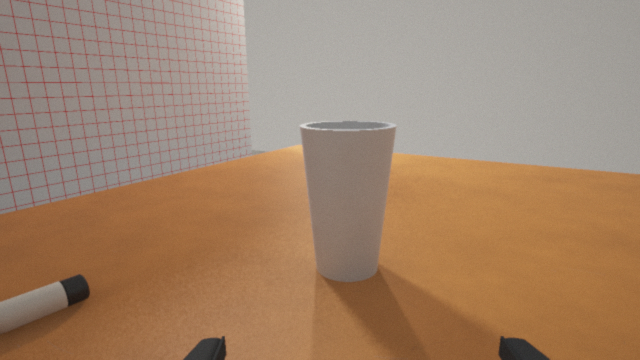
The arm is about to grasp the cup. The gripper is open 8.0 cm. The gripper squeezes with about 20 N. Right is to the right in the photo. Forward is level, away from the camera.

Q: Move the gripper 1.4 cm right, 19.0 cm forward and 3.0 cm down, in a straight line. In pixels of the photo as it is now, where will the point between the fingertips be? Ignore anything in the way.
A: (352, 217)

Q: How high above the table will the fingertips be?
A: 1.8 cm

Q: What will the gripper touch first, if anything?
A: The table
